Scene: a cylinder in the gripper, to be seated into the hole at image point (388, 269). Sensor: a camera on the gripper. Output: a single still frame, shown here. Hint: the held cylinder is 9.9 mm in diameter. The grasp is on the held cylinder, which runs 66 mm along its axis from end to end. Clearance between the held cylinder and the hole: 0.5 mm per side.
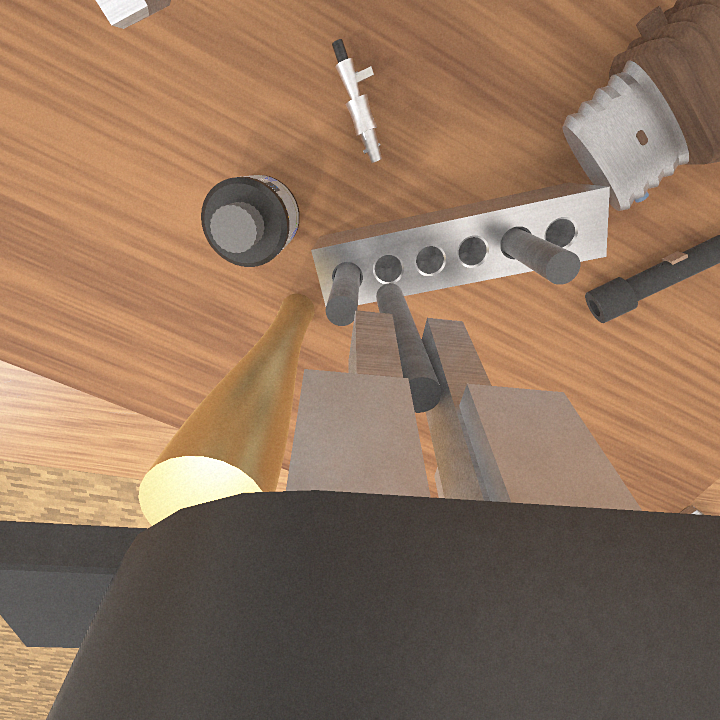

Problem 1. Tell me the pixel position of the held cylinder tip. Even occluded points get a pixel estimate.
(389, 296)
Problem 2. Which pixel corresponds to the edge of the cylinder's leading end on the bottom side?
(388, 308)
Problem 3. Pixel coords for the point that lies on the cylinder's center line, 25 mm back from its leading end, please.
(397, 323)
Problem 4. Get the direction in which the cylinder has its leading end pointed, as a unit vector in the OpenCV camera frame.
[-0.05, -0.49, 0.87]
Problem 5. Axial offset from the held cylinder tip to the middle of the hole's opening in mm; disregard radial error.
Unclear from nearly end-on: roughly 8 to 26 mm. A side view would settle it.
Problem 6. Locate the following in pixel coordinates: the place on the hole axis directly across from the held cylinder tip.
(390, 278)
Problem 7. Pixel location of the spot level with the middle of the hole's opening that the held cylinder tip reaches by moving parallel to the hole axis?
(387, 285)
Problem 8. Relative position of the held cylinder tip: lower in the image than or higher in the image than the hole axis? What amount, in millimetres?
Lower, 6.5 mm
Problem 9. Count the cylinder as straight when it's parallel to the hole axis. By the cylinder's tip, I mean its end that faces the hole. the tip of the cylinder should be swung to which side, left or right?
right
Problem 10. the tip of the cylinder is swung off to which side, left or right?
left
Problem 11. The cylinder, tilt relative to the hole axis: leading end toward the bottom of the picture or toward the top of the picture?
Up
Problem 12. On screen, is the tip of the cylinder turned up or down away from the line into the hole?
up
